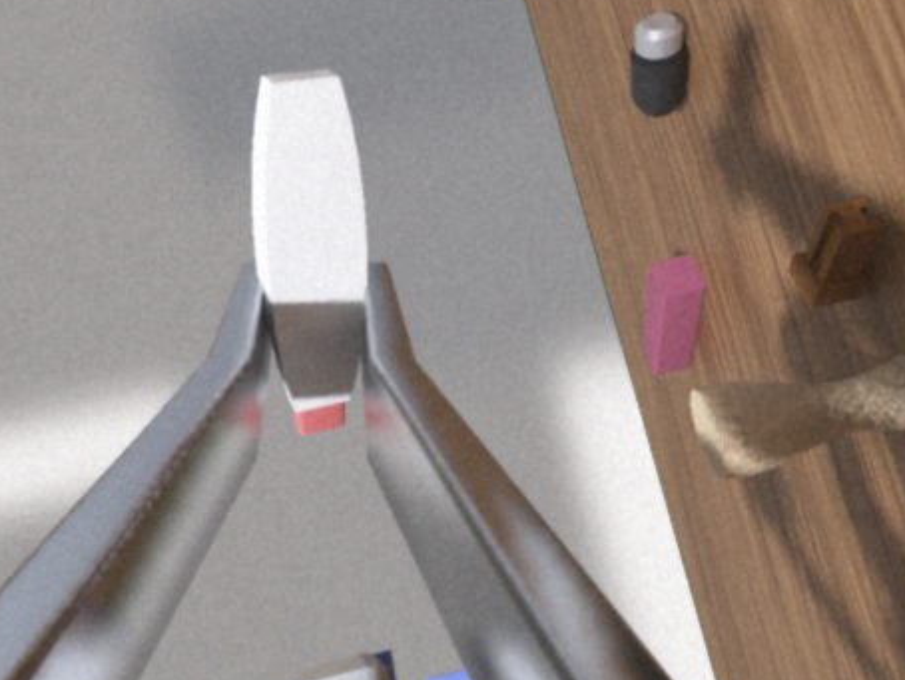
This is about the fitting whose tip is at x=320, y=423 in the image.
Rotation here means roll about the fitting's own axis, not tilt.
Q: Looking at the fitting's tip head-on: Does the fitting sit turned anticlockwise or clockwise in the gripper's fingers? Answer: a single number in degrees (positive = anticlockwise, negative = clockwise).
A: -17.4
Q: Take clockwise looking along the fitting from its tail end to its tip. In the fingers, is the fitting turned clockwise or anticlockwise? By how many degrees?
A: anticlockwise, 17.4 deg
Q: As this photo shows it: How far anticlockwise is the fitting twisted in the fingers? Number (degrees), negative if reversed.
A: 17.4
